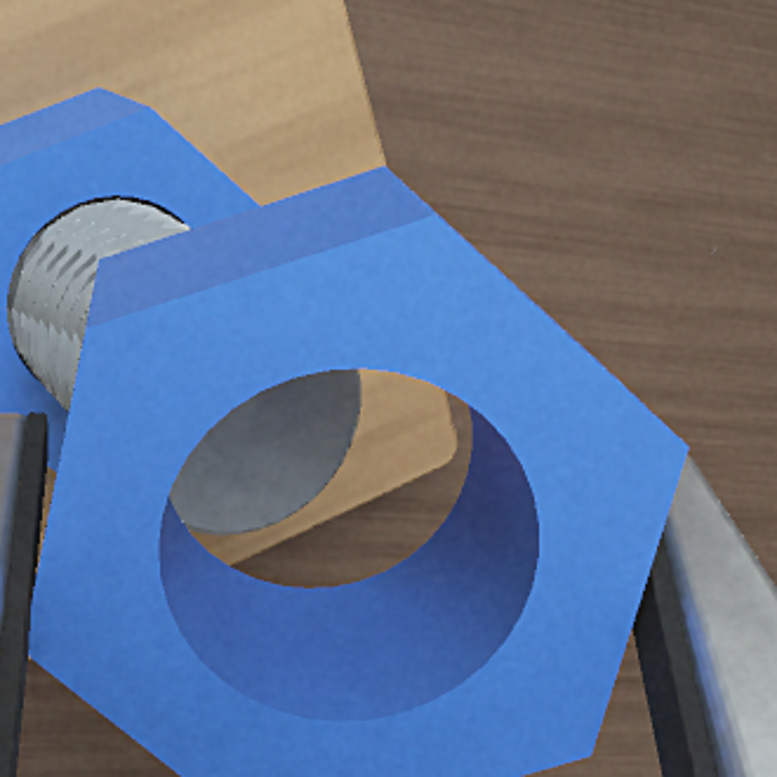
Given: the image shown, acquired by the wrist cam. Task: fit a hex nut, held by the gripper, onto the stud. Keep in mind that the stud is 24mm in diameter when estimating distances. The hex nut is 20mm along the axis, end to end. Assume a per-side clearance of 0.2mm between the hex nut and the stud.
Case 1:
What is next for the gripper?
Tilt the hex nut's rear end 18 degrees right, pivoting on its leading end. Shift the hex nut 2 mm down in the image. Then guide it straight on.
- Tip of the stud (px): (245, 415)
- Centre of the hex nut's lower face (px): (315, 444)
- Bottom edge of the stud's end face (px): (243, 530)
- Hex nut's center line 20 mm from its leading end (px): (348, 548)
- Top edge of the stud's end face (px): (247, 294)
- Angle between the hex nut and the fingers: 35 degrees
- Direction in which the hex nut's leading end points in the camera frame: [0.00, -0.26, 0.97]
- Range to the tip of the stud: 12.6 cm
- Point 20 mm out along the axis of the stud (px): (344, 500)
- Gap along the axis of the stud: 14 mm
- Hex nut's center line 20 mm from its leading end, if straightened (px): (443, 547)
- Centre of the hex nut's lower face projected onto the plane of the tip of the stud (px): (246, 388)
